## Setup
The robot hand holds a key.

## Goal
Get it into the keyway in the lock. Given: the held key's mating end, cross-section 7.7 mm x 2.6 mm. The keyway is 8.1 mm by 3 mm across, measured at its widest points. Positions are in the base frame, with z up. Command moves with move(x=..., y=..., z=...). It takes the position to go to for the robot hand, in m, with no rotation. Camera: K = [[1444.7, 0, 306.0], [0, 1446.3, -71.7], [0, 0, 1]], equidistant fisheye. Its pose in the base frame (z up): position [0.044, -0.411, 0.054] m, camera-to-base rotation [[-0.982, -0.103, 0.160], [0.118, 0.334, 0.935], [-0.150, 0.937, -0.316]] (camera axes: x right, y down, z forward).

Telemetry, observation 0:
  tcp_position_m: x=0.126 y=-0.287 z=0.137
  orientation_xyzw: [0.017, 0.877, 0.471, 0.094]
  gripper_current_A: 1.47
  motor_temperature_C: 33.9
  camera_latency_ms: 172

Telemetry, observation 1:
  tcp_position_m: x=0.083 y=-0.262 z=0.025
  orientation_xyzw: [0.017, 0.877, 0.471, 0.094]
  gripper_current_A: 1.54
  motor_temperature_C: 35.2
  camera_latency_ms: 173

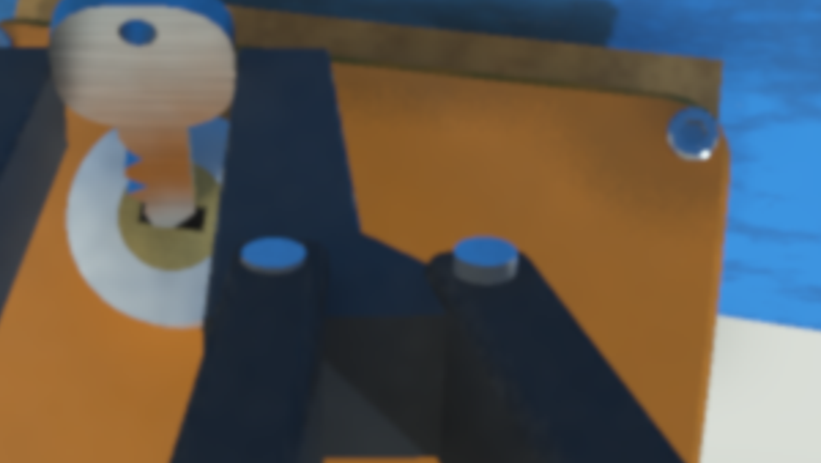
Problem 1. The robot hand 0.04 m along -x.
move(x=0.043, y=-0.262, z=0.025)

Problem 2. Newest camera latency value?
173 ms

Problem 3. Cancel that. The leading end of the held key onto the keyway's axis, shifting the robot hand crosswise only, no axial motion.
move(x=0.083, y=-0.262, z=0.024)
